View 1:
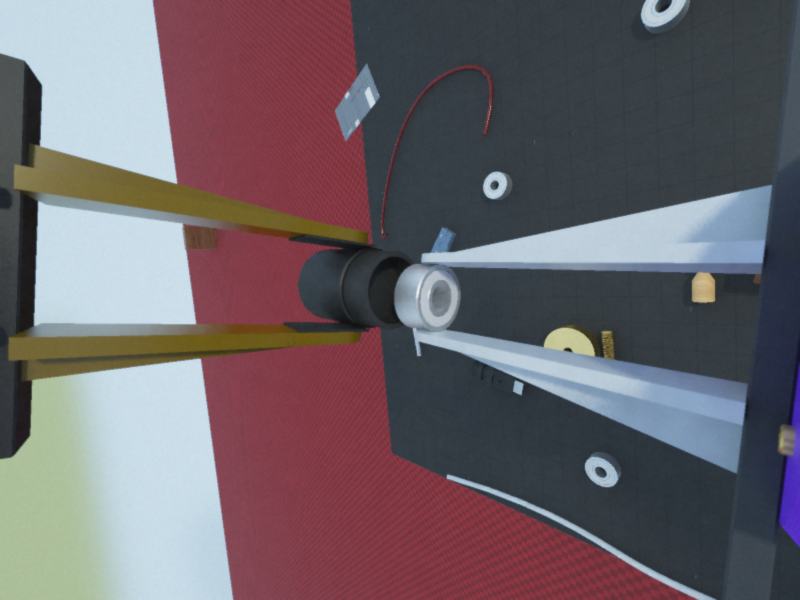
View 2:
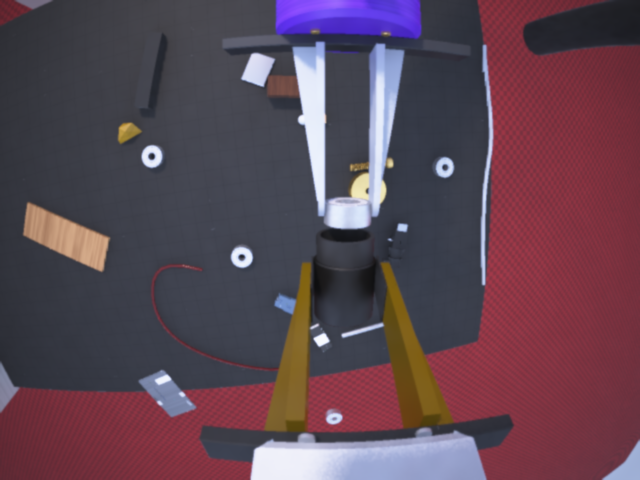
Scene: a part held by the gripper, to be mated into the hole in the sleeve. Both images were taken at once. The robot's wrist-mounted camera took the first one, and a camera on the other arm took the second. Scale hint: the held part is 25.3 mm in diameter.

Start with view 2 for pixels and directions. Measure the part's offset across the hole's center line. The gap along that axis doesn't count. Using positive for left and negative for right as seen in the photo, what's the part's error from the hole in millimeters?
-0.9 mm

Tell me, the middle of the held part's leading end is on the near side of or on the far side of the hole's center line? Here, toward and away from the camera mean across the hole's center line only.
Far side

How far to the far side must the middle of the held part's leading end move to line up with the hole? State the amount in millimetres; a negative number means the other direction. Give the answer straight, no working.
-8.5
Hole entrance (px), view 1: (394, 290)
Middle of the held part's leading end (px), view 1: (417, 296)
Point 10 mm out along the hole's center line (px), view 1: (413, 292)
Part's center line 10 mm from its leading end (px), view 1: (437, 298)
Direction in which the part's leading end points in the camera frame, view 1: [-0.69, -0.08, 0.72]
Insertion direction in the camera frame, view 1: [-0.69, -0.08, 0.72]
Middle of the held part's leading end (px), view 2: (347, 222)
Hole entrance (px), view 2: (345, 234)
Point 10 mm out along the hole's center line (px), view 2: (345, 216)
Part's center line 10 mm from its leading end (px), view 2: (347, 204)
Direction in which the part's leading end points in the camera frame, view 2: [0.00, 0.95, 0.30]
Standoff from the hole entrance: 4.5 mm
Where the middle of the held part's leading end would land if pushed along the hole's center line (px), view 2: (347, 230)
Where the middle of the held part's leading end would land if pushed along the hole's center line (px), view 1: (409, 295)
